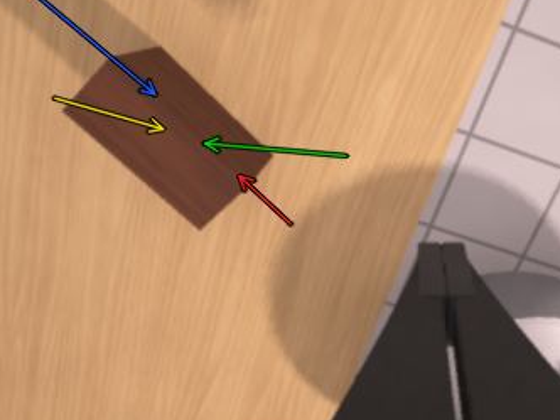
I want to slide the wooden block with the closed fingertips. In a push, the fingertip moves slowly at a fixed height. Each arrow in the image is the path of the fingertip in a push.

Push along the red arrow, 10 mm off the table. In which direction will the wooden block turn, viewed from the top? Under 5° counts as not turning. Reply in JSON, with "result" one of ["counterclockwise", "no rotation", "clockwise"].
{"result": "no rotation"}
